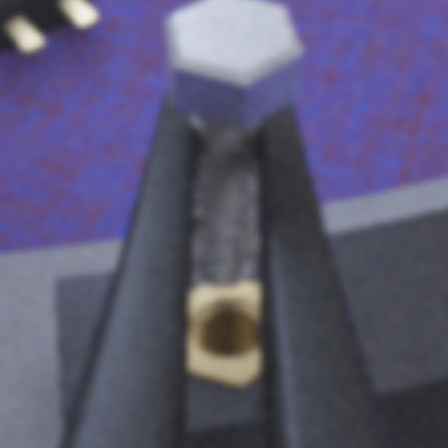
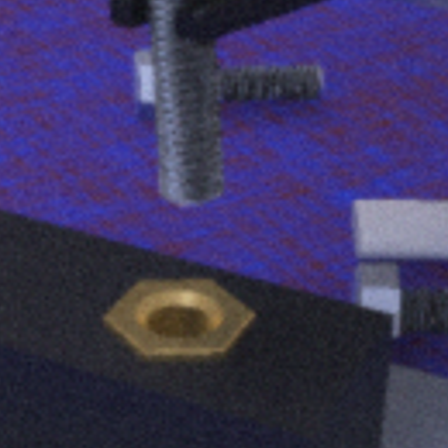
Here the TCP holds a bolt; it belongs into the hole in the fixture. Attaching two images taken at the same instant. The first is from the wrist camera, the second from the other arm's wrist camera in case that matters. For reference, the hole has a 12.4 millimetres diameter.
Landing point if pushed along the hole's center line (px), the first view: (227, 337)
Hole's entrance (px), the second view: (179, 313)
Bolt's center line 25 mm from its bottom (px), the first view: (225, 176)

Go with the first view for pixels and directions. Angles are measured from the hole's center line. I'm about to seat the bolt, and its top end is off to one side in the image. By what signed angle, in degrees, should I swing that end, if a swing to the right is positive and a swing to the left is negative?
-5°
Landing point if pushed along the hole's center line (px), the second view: (189, 308)

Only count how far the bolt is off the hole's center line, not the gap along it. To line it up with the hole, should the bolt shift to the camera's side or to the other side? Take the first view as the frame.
the other side
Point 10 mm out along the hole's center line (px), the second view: (180, 269)
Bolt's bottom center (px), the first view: (220, 266)
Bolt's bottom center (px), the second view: (192, 191)
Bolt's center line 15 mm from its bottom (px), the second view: (188, 116)
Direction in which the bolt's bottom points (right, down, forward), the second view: [0.08, 0.94, 0.34]
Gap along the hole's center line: 2.54 cm

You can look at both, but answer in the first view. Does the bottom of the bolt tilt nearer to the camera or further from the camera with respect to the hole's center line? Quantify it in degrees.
0 degrees

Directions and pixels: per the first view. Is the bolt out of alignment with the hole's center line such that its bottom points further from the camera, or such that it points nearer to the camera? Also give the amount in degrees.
0 degrees
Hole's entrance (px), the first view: (229, 327)
